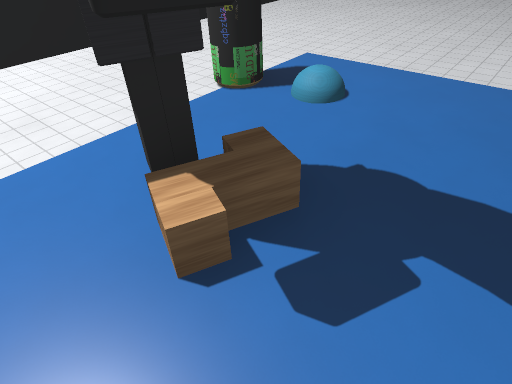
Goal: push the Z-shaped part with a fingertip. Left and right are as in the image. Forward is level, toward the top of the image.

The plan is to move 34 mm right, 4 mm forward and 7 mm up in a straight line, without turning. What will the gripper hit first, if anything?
The Z-shaped part
